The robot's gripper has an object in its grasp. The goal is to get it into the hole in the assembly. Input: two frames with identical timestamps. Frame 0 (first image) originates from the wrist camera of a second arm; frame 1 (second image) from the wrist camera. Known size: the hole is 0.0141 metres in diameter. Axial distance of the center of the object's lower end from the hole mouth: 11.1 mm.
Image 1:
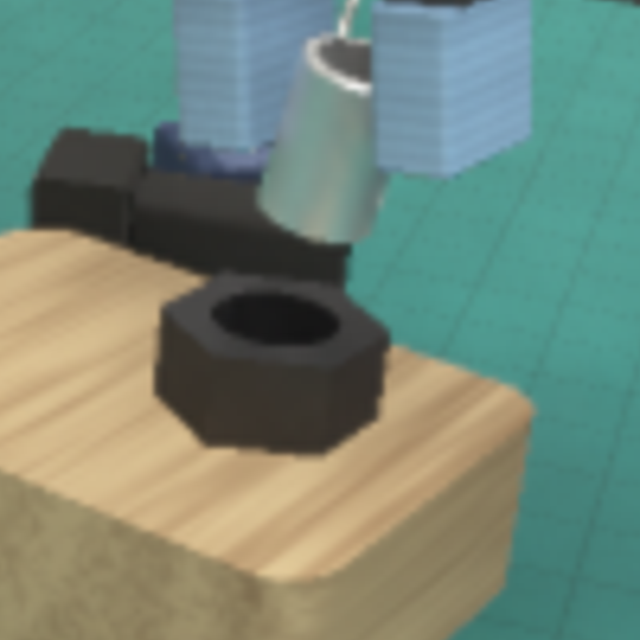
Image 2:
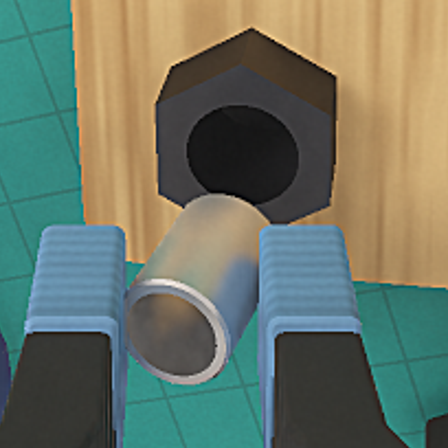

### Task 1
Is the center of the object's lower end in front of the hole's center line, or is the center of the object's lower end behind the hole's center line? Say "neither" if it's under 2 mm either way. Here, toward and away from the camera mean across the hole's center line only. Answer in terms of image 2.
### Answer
Behind
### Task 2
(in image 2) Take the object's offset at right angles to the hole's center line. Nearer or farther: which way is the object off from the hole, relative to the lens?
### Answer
Farther
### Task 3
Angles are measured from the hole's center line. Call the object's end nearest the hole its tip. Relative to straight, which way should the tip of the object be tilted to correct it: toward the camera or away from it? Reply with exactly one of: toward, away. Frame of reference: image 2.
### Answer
away
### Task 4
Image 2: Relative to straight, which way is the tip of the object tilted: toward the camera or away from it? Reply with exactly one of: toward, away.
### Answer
toward
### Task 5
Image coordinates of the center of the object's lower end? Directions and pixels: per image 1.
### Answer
(316, 211)
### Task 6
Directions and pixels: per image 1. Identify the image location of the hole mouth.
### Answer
(276, 318)
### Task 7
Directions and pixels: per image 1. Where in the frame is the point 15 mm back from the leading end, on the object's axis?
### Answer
(355, 88)
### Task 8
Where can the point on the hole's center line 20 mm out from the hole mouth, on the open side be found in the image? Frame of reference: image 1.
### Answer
(296, 145)
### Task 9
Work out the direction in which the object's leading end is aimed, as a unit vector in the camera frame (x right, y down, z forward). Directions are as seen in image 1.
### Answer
[-0.27, 0.83, 0.49]
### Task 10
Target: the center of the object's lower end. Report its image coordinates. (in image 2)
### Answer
(227, 243)
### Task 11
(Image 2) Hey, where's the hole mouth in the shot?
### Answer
(242, 155)
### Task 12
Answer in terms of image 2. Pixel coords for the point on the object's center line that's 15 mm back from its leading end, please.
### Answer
(181, 317)
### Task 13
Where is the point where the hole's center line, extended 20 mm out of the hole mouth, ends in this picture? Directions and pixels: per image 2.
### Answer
(218, 246)
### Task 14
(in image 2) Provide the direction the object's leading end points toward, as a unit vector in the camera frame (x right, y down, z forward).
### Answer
[0.37, -0.31, 0.88]
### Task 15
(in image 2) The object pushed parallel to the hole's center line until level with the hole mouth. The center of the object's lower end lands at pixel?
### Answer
(239, 193)
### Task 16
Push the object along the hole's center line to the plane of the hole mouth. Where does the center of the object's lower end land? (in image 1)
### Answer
(304, 304)
